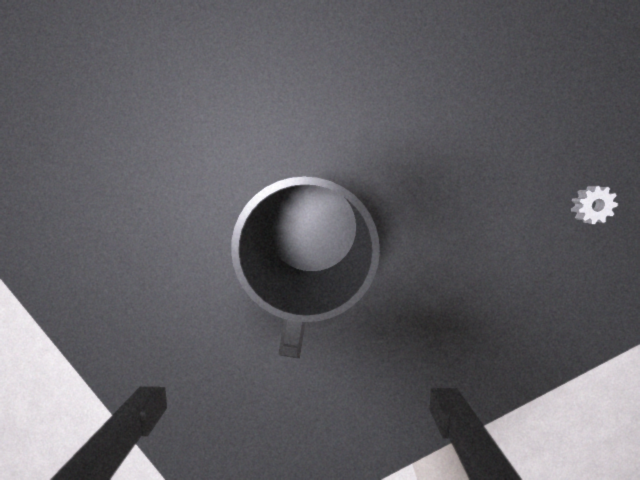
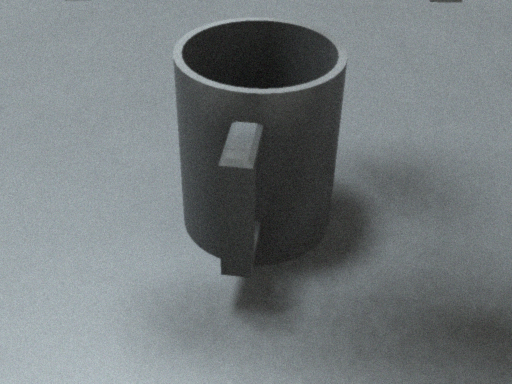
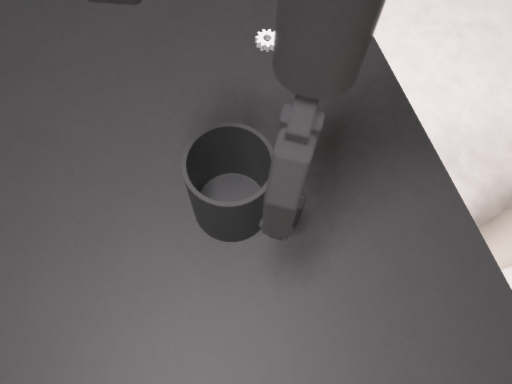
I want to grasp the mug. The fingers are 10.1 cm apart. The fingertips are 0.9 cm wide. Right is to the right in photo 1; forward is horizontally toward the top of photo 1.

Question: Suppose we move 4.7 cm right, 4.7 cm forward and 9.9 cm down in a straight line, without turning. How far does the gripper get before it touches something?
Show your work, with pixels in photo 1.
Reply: Path of the gripper's tip: (297, 398) to (381, 235)
Height above the table: 12.8 cm to 2.9 cm
After 6.0 cm, a finger hits the mug at (248, 293).
Answer: About 6.0 cm
